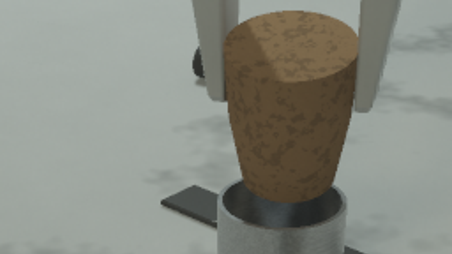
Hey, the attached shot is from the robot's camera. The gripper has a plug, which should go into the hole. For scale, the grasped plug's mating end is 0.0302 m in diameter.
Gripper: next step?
Swing the plug's tail end 12° away from the camera, pivoting on its lower end. Shift the plug 1 mm left and 5 mm toward the camera. Then slide it straight in.
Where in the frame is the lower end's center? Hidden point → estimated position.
[288, 174]
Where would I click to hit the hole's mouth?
[281, 199]
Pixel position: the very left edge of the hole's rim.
[222, 198]
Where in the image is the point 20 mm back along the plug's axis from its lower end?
[289, 109]
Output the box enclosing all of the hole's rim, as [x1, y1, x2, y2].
[222, 174, 342, 227]
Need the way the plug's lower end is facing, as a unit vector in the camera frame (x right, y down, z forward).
[0.08, 0.73, 0.68]
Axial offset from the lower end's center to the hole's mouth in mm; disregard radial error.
5 mm
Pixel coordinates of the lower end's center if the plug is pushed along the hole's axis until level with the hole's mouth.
[287, 192]
